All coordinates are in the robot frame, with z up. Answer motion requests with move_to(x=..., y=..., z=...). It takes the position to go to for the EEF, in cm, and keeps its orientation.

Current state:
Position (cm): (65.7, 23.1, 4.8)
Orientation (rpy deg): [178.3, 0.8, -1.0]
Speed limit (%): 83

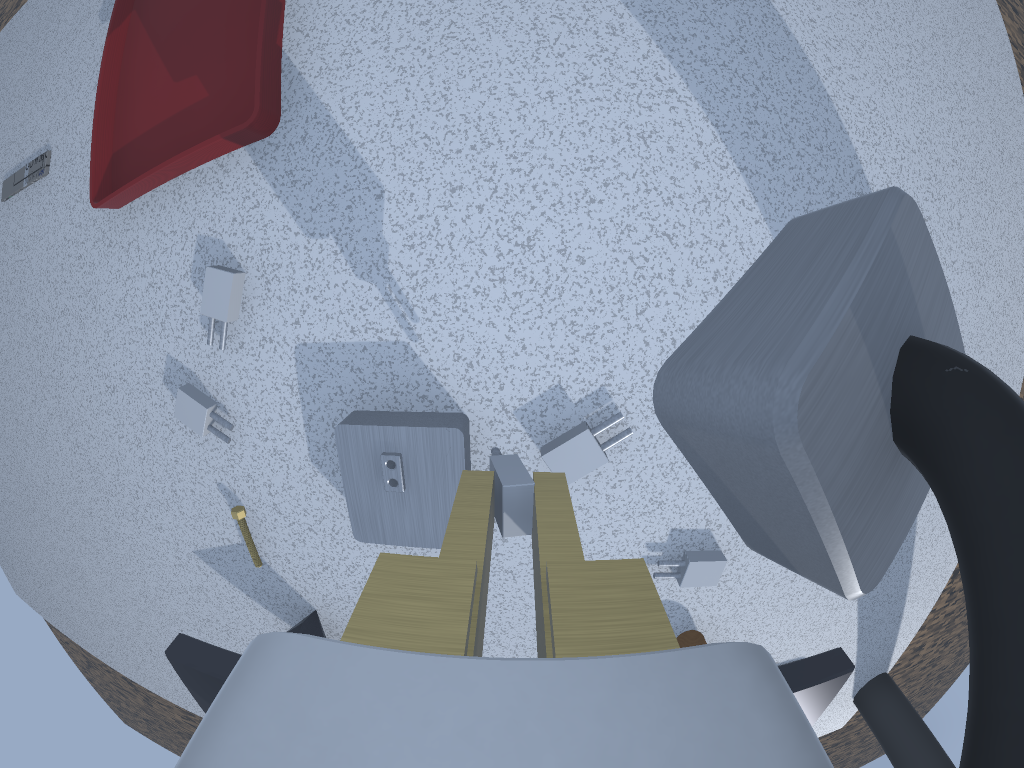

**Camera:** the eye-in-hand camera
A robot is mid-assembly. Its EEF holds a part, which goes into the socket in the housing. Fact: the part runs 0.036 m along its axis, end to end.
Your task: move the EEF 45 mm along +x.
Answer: move_to(x=70.2, y=23.1, z=4.8)
